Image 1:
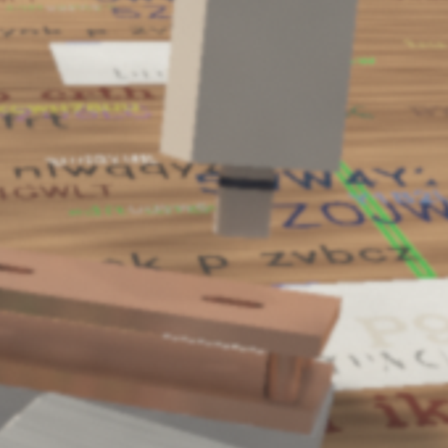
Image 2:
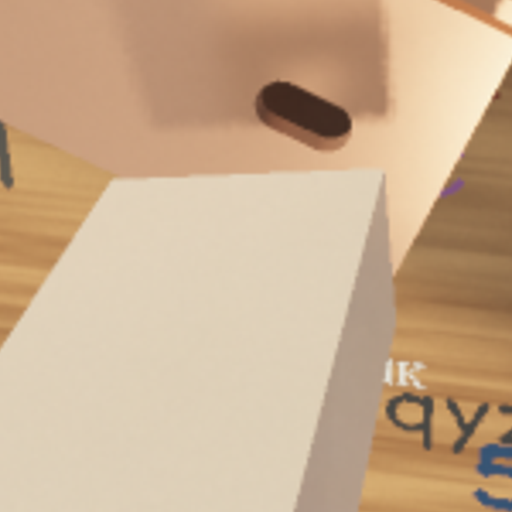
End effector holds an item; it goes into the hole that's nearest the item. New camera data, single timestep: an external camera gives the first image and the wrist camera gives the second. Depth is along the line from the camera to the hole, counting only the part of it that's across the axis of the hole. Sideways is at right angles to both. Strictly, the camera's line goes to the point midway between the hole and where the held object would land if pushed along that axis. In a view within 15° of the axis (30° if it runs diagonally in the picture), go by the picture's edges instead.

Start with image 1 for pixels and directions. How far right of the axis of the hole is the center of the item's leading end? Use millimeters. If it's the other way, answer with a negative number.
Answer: 0.2
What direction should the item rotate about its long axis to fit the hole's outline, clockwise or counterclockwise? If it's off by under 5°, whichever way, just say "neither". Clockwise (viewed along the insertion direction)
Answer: clockwise
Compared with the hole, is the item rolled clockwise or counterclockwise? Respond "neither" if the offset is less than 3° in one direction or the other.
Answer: counterclockwise
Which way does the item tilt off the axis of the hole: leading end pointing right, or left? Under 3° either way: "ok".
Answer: ok
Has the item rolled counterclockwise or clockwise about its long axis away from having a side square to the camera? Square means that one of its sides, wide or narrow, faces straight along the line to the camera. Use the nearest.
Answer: counterclockwise
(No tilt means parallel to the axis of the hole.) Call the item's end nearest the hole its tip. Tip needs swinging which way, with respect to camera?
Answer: Away from the camera.
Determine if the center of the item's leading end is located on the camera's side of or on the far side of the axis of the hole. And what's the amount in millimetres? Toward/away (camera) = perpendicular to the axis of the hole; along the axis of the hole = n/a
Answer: camera's side, 4.0 mm
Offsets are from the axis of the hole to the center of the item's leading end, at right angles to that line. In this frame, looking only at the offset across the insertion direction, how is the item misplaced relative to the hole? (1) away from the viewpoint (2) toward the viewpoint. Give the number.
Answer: 2
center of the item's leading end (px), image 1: (241, 235)
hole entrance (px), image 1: (232, 302)
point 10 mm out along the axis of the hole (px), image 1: (240, 237)
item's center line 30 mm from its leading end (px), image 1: (261, 33)
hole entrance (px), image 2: (303, 116)
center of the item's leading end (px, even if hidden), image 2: (275, 200)
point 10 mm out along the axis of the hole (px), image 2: (288, 158)
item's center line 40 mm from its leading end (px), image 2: (183, 428)
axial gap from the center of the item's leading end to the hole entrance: 10.9 mm
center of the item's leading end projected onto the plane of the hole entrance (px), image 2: (293, 153)
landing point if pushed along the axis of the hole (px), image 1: (233, 307)
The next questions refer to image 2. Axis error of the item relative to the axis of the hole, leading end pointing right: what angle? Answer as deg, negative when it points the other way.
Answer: 1
